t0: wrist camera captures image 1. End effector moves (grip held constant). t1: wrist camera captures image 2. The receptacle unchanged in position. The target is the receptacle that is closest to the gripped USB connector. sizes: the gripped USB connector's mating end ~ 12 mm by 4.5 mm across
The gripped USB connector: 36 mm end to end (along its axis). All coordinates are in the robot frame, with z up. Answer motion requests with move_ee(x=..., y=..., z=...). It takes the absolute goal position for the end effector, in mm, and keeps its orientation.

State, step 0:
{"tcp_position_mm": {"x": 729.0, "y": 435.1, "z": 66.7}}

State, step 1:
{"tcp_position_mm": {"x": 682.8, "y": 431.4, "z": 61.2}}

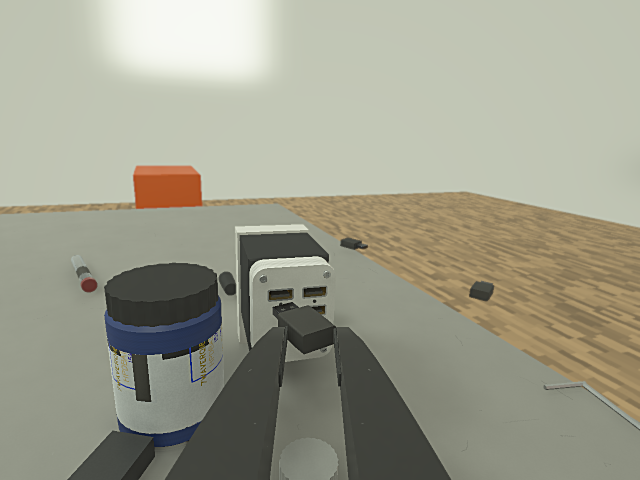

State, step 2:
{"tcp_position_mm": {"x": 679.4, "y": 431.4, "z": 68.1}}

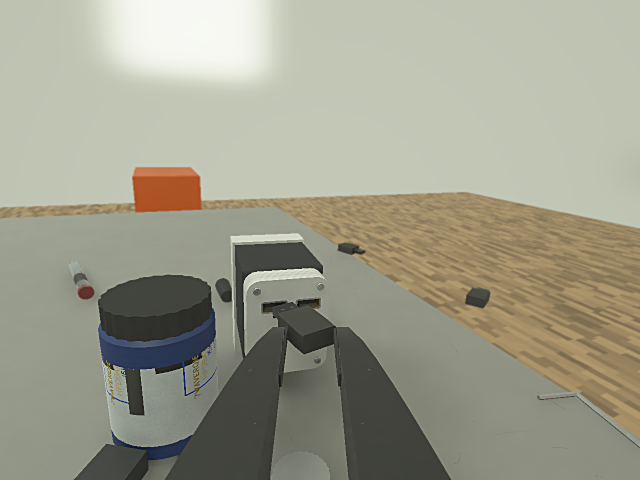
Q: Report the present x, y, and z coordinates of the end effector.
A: {"x": 679.4, "y": 431.4, "z": 68.1}
